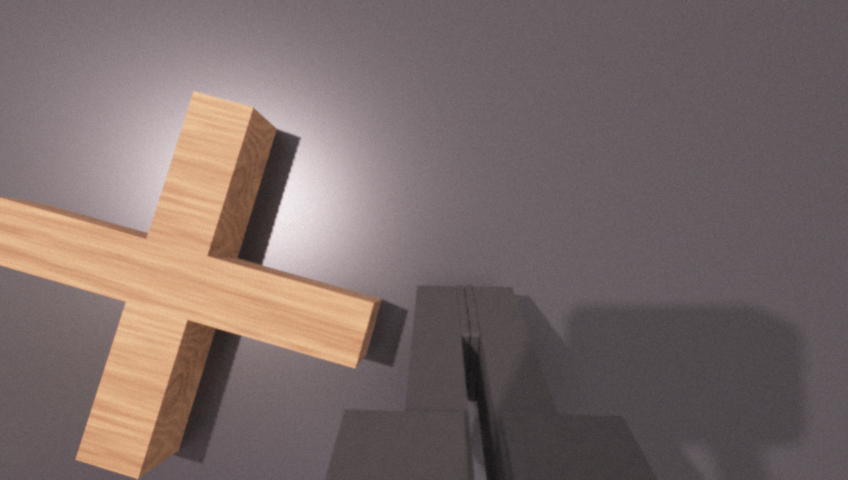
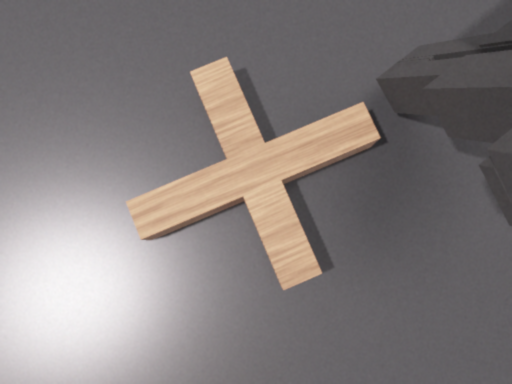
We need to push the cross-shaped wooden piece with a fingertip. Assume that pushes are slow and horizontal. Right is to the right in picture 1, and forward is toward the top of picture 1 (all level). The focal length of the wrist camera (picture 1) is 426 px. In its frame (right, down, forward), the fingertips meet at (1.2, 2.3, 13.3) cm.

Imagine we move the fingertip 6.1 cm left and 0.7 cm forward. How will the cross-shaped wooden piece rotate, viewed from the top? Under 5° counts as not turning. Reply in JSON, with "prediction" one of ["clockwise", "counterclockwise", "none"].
{"prediction": "none"}

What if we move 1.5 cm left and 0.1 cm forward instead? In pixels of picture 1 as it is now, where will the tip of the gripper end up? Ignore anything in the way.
(416, 311)

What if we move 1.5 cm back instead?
(463, 363)

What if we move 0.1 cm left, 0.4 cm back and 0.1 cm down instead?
(460, 327)

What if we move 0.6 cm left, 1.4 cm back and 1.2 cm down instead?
(441, 351)

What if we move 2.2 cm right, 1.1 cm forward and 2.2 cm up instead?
(551, 279)
